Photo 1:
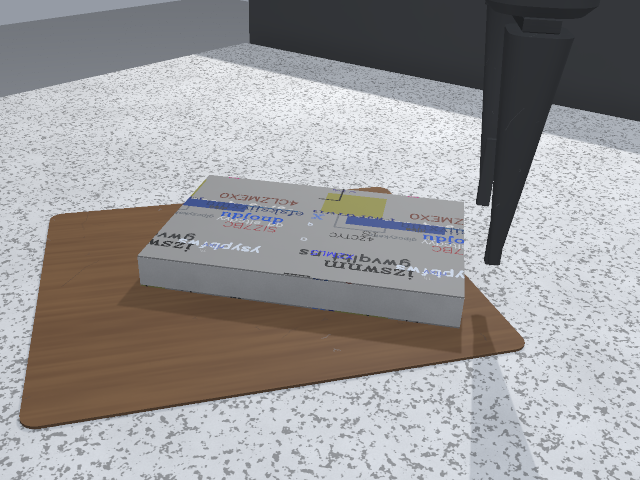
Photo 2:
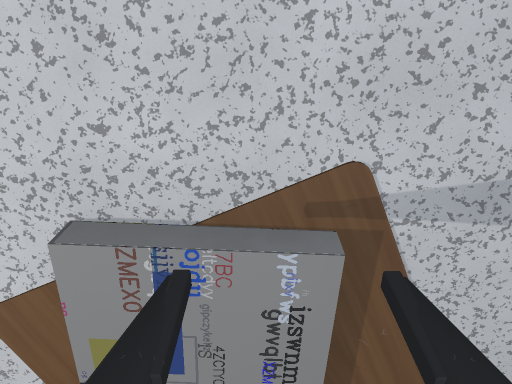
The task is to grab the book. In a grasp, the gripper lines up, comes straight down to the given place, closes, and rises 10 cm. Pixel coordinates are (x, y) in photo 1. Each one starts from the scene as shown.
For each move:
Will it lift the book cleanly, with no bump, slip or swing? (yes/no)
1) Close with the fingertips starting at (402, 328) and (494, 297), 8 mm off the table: no
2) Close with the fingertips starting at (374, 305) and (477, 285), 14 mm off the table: no
